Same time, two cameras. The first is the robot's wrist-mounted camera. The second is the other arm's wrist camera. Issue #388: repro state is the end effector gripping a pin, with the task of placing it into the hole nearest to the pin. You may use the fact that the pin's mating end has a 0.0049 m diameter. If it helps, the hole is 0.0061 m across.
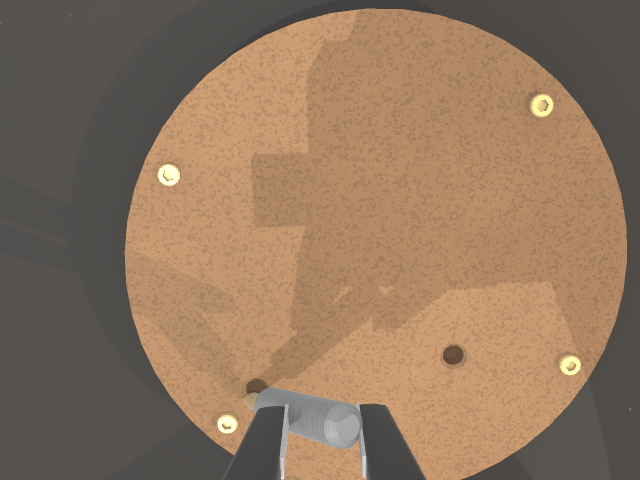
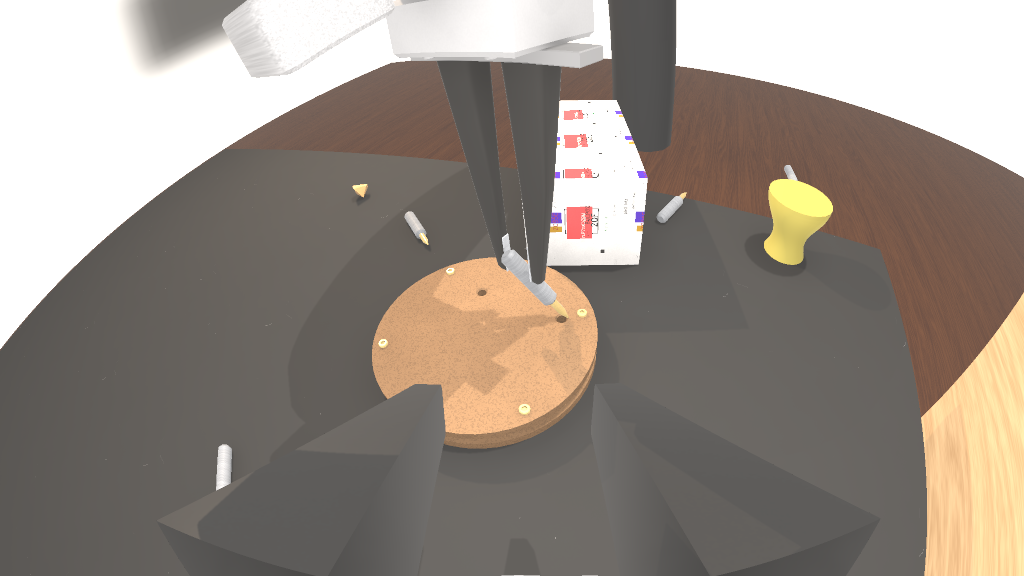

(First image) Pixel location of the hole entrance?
(255, 390)
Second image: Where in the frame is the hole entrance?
(561, 318)
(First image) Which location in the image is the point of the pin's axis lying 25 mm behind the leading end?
(279, 408)
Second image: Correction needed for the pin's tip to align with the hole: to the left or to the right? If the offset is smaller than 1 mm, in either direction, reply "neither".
left
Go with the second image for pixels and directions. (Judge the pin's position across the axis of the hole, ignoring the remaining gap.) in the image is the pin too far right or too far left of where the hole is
too far right
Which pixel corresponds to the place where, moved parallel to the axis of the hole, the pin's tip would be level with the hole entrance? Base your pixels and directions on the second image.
(568, 318)
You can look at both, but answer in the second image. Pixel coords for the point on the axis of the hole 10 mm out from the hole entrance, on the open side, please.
(561, 307)
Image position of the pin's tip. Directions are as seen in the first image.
(244, 398)
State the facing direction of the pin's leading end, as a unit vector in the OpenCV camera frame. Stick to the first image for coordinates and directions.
[-0.48, 0.11, 0.87]
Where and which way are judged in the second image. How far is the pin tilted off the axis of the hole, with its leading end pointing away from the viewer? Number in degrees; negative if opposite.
-3
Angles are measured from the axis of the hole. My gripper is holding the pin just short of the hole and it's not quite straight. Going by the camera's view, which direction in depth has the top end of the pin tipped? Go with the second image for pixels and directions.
Away from the camera
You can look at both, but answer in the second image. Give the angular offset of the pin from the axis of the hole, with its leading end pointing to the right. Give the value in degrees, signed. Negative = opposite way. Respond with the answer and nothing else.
34
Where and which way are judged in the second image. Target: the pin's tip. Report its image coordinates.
(568, 317)
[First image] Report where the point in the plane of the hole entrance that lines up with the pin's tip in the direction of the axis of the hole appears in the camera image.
(244, 398)
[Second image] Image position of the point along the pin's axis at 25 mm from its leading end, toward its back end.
(544, 293)
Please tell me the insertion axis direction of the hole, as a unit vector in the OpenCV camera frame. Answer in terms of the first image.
[0.00, -0.21, 0.98]
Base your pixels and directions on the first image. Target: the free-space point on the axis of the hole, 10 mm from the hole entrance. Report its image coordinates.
(252, 406)
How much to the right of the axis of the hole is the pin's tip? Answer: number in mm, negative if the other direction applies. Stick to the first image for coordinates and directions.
-2.8
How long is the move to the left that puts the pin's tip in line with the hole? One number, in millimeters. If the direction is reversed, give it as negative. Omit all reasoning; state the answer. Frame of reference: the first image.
-2.8
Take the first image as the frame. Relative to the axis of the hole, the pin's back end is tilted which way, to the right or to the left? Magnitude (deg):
right, 23 deg
